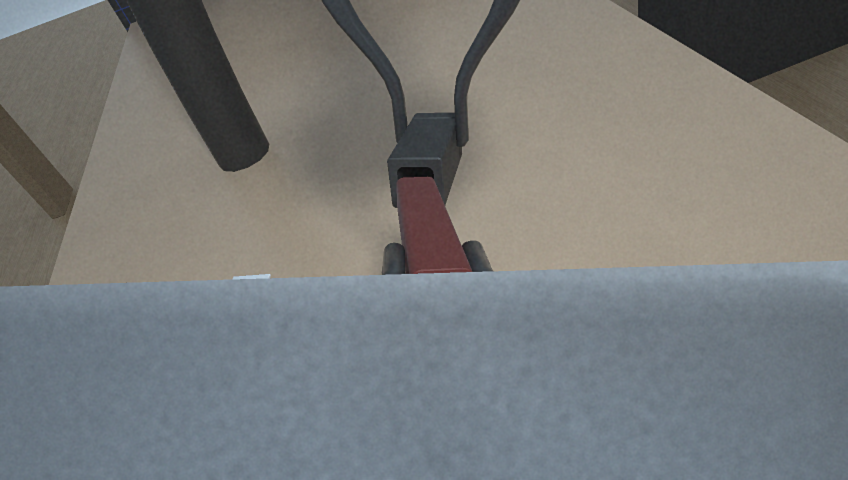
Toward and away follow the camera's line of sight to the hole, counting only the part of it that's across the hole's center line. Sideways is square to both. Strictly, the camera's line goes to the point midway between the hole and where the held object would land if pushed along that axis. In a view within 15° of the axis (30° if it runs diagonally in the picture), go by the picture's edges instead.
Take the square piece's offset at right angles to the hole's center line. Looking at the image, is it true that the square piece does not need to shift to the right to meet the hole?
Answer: Yes

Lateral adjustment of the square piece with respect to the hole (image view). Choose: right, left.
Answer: Left

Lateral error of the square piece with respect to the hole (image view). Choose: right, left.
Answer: Right

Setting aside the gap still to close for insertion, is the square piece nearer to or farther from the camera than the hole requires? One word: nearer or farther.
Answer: nearer

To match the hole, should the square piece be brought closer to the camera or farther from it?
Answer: Farther

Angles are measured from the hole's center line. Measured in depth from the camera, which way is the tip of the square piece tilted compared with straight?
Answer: Away from the camera

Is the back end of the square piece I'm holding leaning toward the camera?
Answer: Yes.

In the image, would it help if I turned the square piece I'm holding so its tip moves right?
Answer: Yes

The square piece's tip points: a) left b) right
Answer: a

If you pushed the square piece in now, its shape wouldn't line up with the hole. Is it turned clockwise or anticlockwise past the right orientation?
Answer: It's turned clockwise past it.
